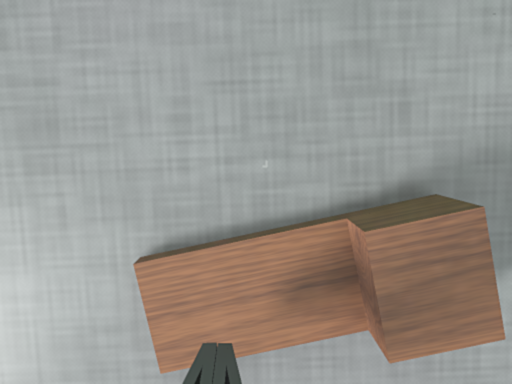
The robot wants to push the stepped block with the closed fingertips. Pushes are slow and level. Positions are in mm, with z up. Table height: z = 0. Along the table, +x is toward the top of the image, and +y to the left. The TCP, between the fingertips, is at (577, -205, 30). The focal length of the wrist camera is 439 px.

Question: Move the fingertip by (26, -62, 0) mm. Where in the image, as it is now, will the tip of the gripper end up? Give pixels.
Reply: (409, 278)

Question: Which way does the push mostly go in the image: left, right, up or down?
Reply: right

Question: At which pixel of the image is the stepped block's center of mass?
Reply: (350, 279)

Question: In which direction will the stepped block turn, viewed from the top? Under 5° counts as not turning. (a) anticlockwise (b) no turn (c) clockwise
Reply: b

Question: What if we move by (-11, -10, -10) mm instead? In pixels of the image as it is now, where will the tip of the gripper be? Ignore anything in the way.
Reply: (249, 372)

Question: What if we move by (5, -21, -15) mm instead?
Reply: (278, 323)
